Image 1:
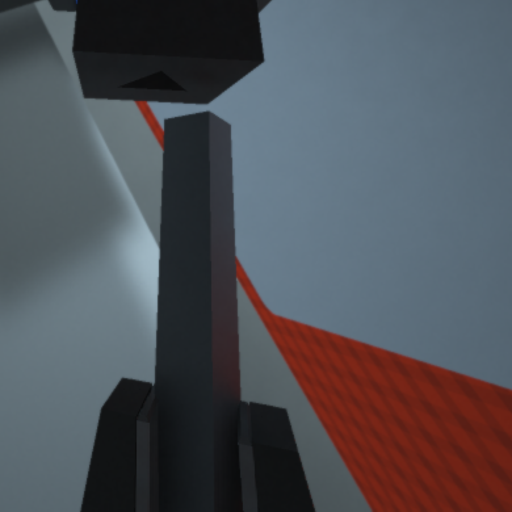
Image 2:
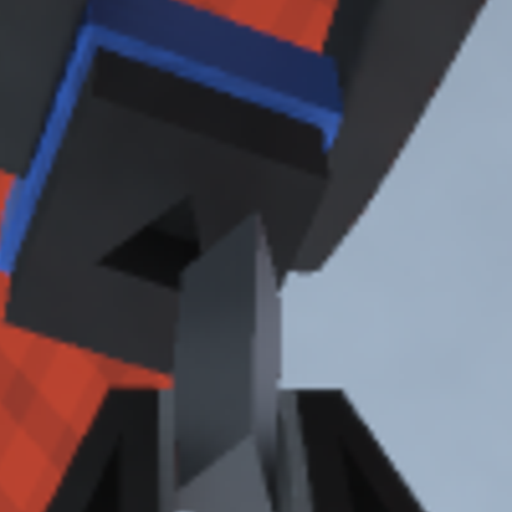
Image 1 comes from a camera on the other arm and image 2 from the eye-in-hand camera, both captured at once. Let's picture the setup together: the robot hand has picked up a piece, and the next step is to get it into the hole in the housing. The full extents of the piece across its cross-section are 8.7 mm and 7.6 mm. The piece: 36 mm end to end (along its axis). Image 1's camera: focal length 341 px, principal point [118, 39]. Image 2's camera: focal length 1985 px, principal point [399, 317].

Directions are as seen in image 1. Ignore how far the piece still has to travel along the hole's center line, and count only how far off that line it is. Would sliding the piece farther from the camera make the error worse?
No
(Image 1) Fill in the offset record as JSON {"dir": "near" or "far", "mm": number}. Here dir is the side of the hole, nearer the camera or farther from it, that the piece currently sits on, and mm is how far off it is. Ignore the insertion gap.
{"dir": "near", "mm": 3.2}
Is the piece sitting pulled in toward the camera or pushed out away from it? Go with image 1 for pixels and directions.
Pulled in toward the camera, 3.2 mm.
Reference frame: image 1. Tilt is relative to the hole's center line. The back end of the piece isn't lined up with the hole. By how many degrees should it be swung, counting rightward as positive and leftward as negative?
+3°
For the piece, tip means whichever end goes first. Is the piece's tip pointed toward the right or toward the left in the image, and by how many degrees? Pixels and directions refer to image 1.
Toward the right, 3°
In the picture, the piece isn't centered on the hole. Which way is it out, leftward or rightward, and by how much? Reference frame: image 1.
Rightward, 6.0 mm
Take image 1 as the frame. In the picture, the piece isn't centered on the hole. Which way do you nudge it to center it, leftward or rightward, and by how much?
Leftward, 6.0 mm
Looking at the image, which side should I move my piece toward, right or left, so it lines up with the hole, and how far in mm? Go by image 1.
Left, 6.0 mm
